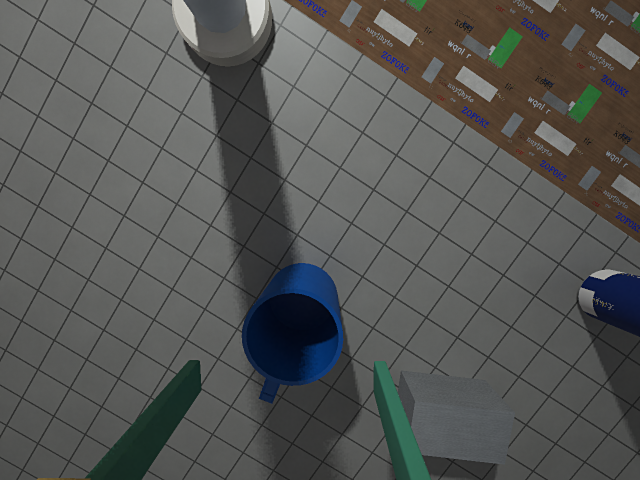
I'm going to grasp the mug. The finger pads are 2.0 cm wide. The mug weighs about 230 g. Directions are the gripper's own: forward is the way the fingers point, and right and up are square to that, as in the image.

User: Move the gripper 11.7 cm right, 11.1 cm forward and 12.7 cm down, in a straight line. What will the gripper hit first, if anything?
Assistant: The solid steel block

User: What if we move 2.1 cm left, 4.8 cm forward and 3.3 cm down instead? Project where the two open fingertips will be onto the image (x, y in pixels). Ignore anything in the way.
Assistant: (201, 379) and (334, 380)

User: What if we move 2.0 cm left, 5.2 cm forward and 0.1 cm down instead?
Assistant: (203, 339) and (336, 339)

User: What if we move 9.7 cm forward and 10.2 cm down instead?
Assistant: (248, 417) and (355, 418)

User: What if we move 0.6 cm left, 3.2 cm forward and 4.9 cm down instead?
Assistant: (215, 412) and (357, 413)

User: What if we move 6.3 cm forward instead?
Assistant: (233, 331) and (360, 331)

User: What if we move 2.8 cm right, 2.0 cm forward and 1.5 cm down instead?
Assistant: (256, 379) and (410, 380)

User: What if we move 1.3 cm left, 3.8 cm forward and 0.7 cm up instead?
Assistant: (204, 336) and (346, 337)

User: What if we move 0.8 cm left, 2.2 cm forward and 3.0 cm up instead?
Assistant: (201, 314) and (356, 314)
